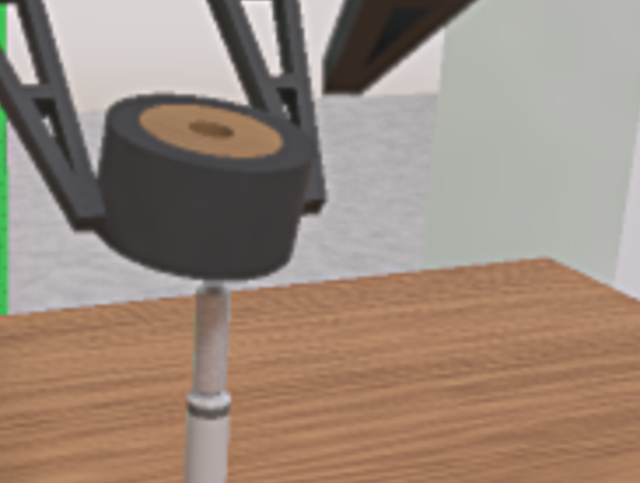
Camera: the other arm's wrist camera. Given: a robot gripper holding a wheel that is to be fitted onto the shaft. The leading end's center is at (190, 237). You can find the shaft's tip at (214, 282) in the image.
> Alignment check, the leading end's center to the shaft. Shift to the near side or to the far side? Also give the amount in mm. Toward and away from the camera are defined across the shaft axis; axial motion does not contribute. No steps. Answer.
Far side, 11.1 mm
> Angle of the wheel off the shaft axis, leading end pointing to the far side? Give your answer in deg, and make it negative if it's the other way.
6.2
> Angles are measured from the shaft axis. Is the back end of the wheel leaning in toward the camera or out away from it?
toward
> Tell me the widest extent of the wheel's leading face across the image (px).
205 px
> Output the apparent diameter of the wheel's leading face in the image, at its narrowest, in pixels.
81 px
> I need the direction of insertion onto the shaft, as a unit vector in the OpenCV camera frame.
[-0.02, 0.94, 0.33]
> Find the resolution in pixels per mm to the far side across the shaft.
1.7
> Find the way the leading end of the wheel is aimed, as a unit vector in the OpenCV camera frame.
[-0.15, 0.89, 0.43]
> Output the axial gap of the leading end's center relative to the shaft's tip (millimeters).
12.6 mm
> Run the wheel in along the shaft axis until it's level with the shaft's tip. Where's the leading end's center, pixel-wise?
(188, 301)
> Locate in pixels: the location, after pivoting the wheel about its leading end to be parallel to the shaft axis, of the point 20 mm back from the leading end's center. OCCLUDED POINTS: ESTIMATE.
(195, 130)
